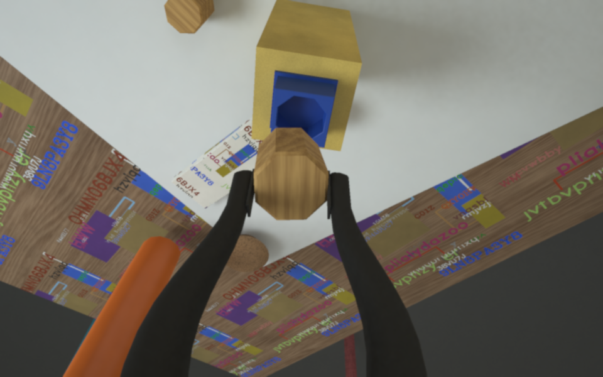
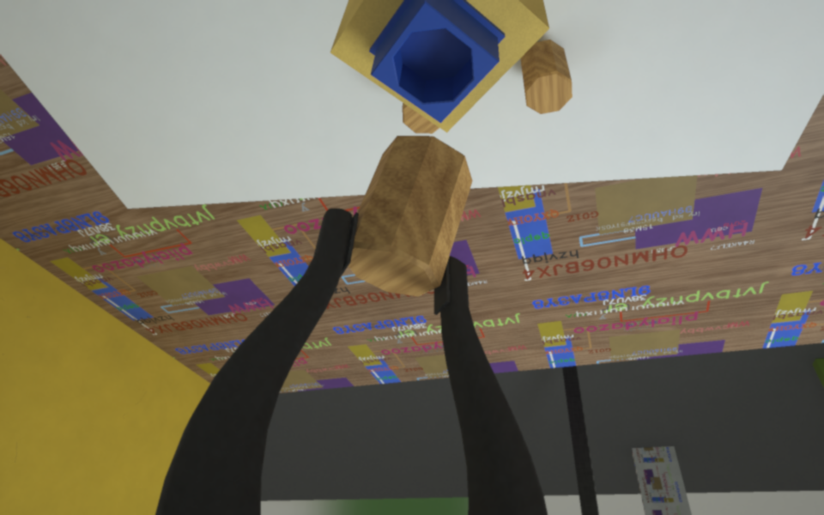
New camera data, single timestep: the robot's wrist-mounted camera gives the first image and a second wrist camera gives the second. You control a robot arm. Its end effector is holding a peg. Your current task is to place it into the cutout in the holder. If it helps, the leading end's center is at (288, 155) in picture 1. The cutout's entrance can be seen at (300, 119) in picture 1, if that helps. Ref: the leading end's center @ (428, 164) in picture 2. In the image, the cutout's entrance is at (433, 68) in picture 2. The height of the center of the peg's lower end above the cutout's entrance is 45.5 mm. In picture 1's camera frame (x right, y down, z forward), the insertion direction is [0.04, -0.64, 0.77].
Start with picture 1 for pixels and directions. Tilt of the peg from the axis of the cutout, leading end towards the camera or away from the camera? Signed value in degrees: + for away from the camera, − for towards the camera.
17
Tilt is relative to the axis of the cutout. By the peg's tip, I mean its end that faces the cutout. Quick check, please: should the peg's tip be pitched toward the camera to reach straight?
Yes
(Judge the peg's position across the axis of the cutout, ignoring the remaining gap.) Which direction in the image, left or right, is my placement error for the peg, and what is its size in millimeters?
Left, 4.3 mm
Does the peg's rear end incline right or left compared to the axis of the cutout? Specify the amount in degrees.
Right, 4 degrees
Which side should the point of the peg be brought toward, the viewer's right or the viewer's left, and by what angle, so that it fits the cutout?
The viewer's right, 4°
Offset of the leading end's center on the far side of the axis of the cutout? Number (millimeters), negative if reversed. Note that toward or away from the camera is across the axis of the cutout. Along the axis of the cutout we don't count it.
-5.1
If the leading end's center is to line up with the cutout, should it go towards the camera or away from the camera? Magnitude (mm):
Away, 5.1 mm
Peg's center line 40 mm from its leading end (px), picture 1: (291, 188)
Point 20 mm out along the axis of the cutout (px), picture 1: (299, 138)
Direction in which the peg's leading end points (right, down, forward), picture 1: [-0.07, -0.39, 0.92]
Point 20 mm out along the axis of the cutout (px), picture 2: (430, 99)
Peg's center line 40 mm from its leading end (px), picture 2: (388, 273)
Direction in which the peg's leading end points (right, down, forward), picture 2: [0.29, -0.85, 0.44]
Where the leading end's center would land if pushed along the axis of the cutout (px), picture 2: (434, 85)
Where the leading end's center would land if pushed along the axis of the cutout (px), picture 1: (294, 111)
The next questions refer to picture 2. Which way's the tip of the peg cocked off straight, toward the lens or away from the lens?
Toward
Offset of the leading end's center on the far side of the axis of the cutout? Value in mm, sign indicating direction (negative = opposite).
6.6
